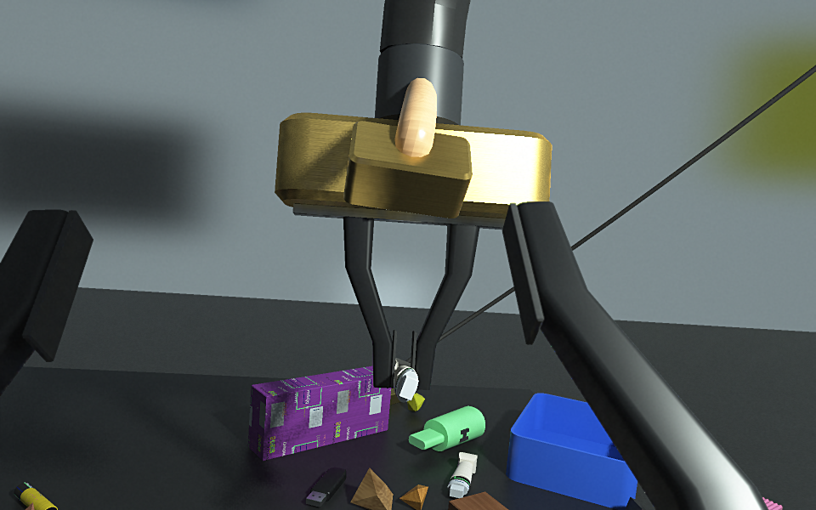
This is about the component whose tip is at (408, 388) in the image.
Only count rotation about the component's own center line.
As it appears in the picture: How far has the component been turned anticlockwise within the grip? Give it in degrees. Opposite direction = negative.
-18
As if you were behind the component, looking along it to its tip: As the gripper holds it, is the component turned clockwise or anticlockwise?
anticlockwise
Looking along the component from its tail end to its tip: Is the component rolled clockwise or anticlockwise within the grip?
anticlockwise
